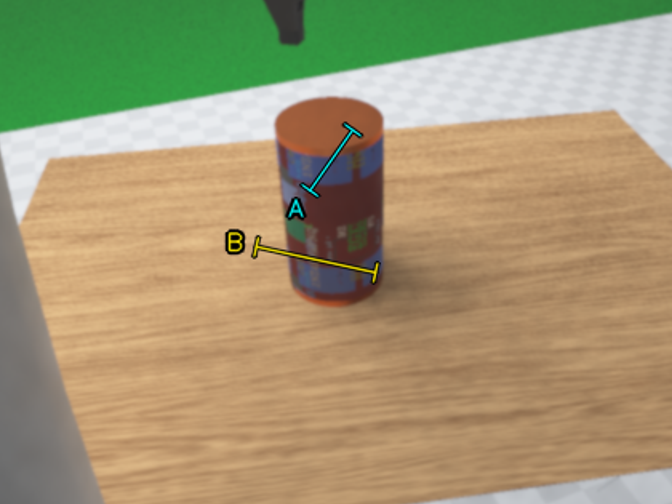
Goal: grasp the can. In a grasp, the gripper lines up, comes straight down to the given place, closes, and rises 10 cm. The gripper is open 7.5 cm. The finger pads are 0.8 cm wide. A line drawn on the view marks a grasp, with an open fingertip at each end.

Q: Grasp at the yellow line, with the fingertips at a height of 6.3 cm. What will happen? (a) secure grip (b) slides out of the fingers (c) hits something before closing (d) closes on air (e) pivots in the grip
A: d
